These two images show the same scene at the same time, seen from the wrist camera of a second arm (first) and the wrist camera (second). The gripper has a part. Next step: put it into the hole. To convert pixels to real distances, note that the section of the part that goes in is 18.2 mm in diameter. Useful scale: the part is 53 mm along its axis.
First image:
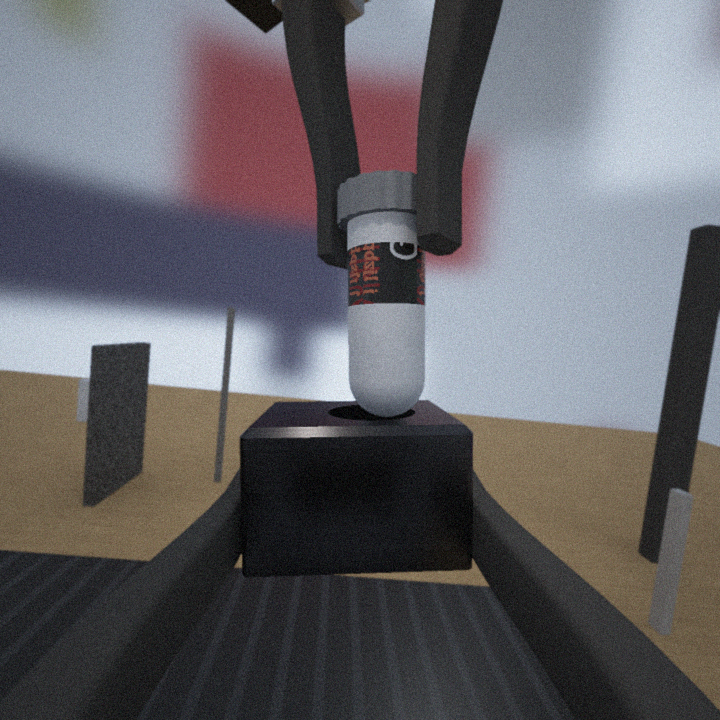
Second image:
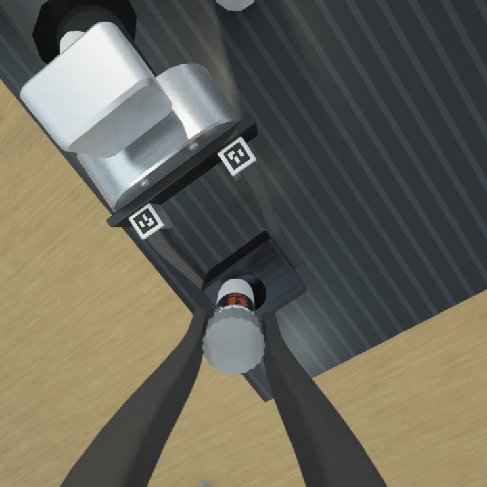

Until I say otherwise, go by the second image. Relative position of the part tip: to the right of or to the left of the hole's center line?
left
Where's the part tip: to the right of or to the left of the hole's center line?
left
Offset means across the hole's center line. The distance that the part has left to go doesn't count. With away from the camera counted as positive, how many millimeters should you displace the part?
2.9 mm
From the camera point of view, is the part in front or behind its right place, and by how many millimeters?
In front, 2.9 mm
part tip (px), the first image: (386, 415)
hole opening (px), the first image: (371, 411)
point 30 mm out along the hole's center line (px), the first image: (370, 293)
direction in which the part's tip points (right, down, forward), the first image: [0.01, 1.00, 0.04]
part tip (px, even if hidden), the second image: (236, 289)
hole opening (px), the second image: (246, 294)
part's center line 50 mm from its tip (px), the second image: (233, 342)
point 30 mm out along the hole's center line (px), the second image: (248, 321)
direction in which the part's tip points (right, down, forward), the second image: [0.00, -0.20, 0.98]
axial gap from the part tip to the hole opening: 0.1 mm
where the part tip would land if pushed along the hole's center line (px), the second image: (236, 289)
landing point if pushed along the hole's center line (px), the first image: (386, 415)
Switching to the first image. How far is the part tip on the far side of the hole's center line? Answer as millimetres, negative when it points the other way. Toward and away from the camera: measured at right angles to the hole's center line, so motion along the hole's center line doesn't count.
-5.5
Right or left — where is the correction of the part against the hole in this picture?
Left
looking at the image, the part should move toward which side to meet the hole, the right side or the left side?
the left side
